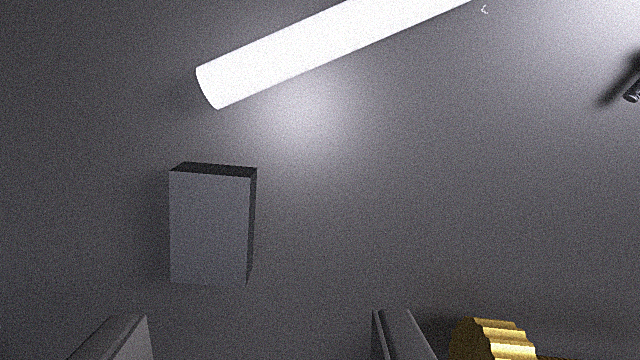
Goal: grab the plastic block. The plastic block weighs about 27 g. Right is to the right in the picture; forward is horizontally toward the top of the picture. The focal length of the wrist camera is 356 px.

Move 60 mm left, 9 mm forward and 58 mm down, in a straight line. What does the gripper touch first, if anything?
The plastic block

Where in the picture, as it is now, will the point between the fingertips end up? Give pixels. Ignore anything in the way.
[143, 234]

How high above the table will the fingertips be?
12 mm
